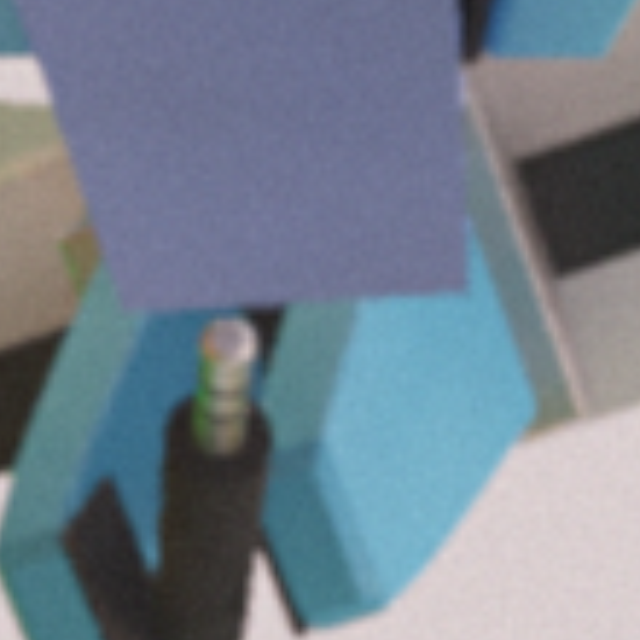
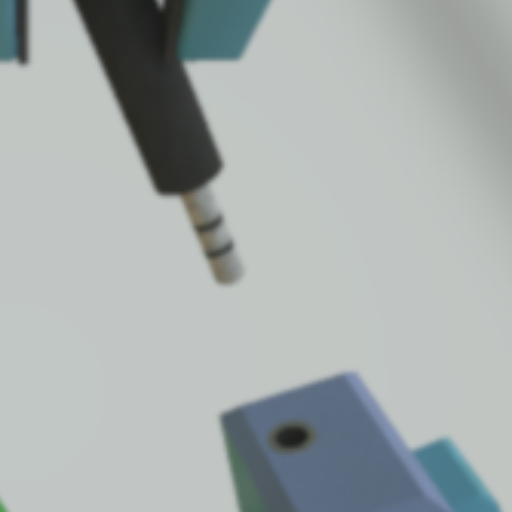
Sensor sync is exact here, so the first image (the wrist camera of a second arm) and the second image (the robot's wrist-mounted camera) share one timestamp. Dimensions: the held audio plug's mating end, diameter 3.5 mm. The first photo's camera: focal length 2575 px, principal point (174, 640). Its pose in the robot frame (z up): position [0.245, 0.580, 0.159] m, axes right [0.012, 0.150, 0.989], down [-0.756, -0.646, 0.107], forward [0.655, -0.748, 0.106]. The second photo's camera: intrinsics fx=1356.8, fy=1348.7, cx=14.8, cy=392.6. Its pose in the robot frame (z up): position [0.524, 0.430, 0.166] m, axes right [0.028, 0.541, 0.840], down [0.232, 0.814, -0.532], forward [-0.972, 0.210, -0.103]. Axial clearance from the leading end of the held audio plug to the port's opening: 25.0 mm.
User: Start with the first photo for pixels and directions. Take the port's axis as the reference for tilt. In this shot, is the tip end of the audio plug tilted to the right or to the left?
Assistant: It's tilted to the right.
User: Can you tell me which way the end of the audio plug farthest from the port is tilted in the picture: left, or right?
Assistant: Left
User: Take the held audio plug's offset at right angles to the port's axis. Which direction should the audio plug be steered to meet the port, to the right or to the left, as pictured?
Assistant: It should be steered to the right.
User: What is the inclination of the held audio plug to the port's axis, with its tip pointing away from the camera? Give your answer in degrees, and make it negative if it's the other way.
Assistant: 4
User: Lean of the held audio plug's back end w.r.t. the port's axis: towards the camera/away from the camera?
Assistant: towards
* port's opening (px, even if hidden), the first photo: (240, 141)
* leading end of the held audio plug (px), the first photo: (227, 338)
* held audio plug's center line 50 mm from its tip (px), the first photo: (198, 635)
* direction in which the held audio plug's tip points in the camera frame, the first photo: [0.03, -0.39, -0.92]
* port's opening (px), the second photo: (291, 437)
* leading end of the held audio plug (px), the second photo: (231, 279)
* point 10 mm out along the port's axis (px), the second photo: (280, 375)
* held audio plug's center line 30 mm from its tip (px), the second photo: (134, 45)
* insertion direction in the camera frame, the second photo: [0.25, 0.77, 0.59]
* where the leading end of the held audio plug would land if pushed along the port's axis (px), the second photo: (262, 442)
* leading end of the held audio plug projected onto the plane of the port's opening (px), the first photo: (180, 157)
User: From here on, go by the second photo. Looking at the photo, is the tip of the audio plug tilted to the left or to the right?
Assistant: To the right.
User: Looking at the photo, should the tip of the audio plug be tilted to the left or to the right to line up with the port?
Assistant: To the left.
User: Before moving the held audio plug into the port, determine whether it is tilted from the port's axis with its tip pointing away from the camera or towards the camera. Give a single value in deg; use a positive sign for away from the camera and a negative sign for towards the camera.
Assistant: -3
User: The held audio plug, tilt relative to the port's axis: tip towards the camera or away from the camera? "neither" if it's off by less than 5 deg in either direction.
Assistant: neither
